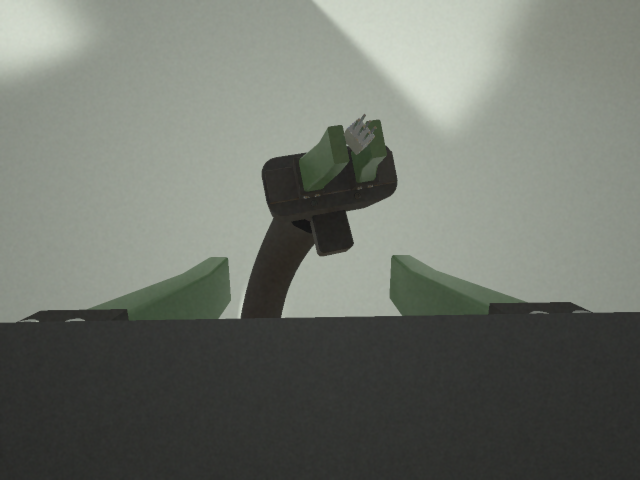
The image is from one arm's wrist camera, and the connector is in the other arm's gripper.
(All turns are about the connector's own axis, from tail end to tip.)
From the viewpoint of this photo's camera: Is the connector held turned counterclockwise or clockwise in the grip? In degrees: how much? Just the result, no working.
Counterclockwise, 31°
